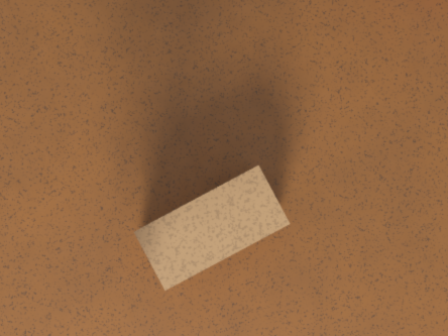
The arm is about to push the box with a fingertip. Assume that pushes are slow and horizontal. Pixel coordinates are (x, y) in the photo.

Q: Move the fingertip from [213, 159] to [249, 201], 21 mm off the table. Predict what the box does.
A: It slides, and turns clockwise by about 25° (seen from above).
